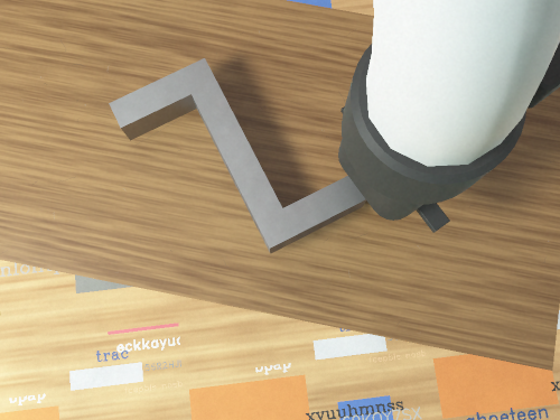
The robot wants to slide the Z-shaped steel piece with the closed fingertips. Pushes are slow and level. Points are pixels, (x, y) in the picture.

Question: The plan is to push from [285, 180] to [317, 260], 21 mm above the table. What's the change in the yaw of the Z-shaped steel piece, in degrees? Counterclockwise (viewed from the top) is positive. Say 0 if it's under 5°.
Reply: -9

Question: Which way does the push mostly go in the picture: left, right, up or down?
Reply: down
